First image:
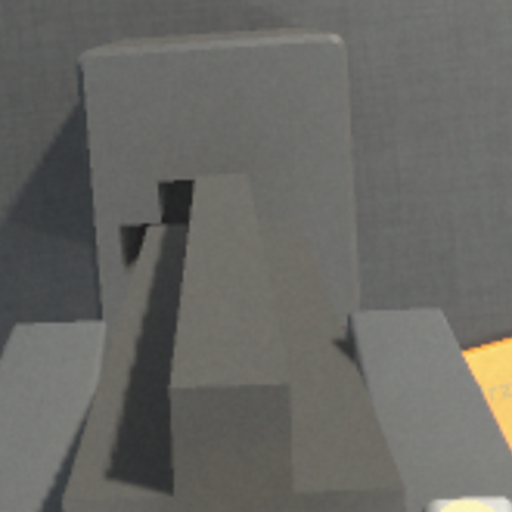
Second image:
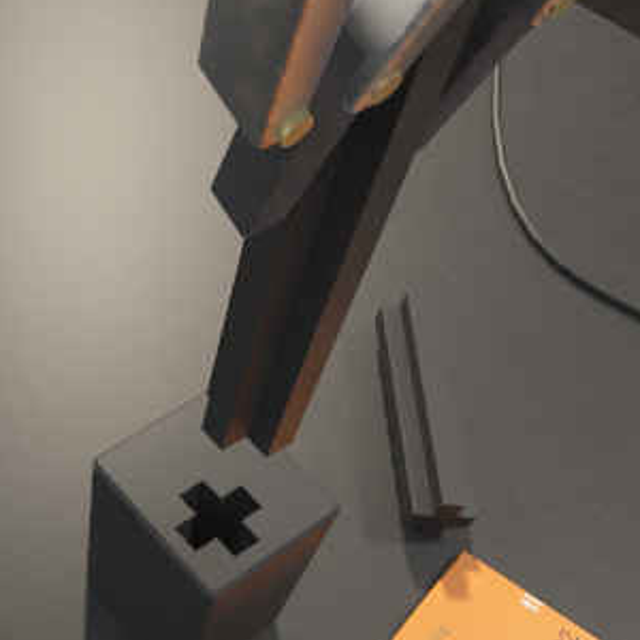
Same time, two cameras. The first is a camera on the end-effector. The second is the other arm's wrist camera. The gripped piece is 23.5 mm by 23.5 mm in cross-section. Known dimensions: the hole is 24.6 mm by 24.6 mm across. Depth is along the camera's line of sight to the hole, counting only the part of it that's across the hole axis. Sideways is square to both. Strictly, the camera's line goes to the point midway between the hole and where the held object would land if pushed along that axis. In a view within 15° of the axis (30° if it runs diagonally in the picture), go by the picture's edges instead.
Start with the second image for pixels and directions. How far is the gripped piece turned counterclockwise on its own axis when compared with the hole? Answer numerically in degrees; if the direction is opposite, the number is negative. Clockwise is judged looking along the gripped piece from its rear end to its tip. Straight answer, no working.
-2

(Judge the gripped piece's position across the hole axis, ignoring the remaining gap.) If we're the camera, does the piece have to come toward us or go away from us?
toward us

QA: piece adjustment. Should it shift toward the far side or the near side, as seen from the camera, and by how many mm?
Near side, 9 mm
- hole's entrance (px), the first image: (187, 245)
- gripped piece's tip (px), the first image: (224, 248)
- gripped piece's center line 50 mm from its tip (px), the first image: (227, 335)
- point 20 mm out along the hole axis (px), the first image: (184, 269)
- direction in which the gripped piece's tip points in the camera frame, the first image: [0.00, -0.12, 0.99]
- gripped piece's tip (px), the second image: (248, 418)
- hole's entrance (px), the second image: (218, 517)
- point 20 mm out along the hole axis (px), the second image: (232, 477)
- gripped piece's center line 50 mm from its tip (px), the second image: (302, 254)
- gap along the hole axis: 33 mm
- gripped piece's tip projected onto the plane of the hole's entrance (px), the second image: (224, 491)
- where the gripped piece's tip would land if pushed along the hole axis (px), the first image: (223, 212)
